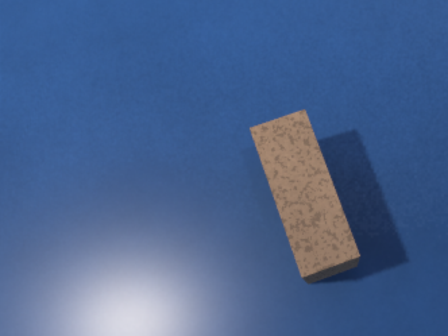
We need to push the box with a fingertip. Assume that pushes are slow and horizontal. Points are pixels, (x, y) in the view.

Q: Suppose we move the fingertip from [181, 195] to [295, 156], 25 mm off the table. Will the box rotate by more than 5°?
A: Yes
